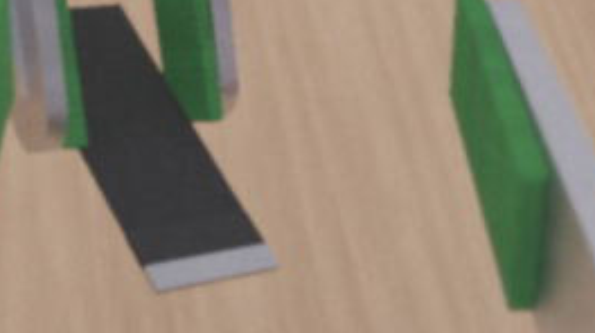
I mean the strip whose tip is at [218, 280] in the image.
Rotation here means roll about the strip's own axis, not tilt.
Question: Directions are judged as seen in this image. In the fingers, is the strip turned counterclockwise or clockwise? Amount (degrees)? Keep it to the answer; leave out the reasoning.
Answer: Clockwise, 5°
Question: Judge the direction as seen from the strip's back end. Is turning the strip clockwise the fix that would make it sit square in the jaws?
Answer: Yes
